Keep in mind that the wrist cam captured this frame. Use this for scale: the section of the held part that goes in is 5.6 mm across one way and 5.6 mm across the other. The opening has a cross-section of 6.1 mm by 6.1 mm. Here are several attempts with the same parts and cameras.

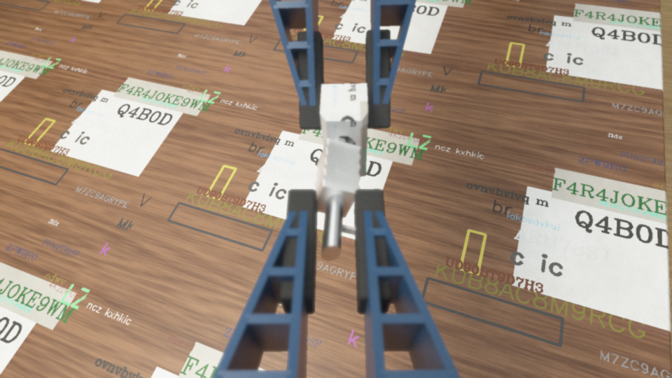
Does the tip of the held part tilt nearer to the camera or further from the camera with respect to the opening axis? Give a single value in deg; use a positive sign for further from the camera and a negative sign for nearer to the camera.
3

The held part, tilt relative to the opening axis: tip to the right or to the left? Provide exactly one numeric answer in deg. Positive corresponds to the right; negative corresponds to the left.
2

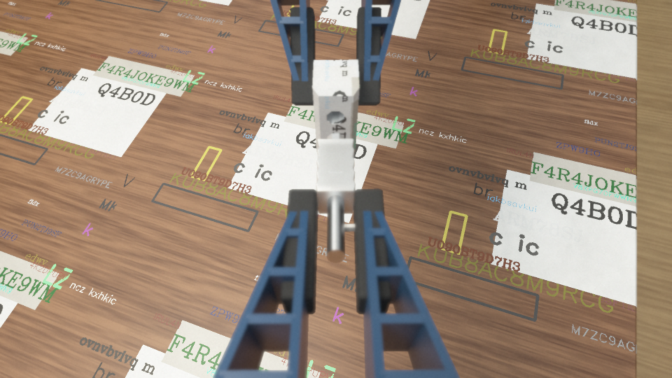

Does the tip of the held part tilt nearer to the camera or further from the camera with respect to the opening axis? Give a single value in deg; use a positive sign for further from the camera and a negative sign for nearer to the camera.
0

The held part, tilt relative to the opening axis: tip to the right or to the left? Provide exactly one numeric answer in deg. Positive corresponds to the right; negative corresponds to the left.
0

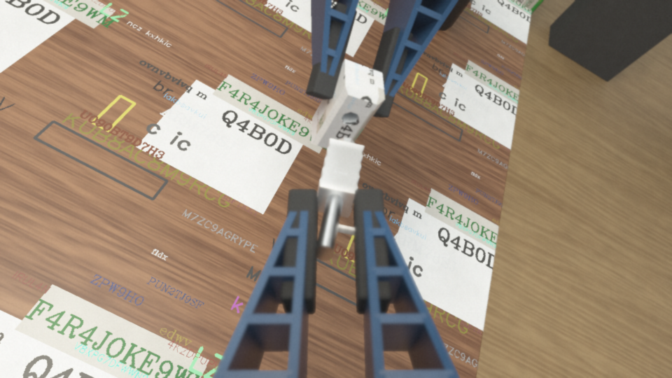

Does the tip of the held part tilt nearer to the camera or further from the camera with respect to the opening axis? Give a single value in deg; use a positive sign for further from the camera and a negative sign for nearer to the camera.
5

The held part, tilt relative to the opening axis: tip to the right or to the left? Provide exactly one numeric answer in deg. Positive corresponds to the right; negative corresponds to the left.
9

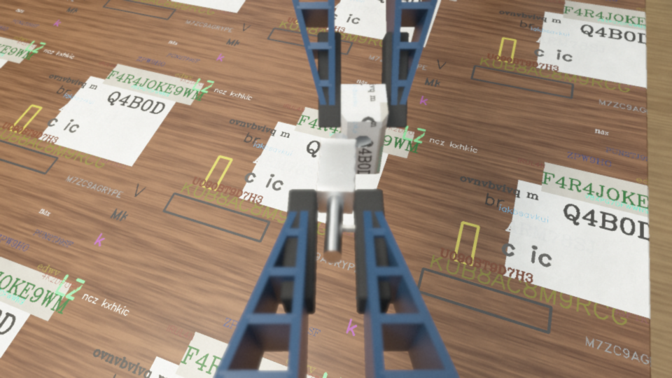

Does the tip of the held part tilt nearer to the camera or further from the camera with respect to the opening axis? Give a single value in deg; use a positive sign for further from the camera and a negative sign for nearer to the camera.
-1

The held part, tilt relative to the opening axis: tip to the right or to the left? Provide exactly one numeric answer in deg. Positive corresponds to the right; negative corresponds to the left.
3

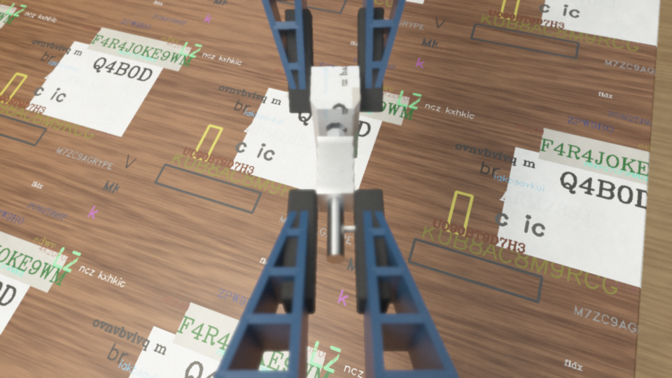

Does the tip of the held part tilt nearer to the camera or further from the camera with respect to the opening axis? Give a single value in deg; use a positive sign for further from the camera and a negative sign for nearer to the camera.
0

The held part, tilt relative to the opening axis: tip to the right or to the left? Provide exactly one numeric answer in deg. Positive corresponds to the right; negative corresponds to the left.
0

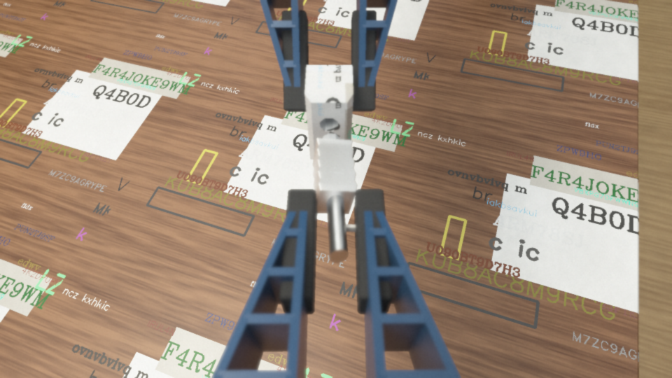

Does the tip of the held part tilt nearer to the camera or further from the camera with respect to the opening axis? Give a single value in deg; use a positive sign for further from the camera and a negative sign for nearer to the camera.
0

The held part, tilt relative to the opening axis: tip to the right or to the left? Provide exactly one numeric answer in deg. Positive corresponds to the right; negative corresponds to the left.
-3

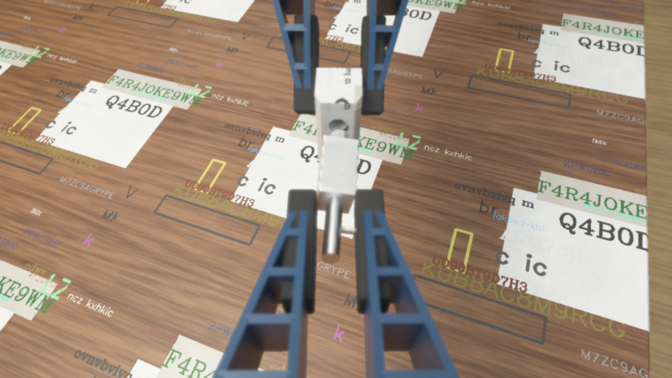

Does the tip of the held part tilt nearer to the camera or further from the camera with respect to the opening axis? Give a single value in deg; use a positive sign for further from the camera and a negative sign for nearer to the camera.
-7

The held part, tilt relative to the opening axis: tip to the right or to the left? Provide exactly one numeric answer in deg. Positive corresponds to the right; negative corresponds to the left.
2

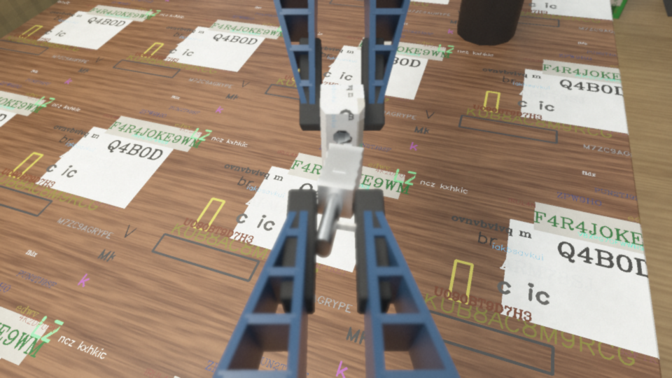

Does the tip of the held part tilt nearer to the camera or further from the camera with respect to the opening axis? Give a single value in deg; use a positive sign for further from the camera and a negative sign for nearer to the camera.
1

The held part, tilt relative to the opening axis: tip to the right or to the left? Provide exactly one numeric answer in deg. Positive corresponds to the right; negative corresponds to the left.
11
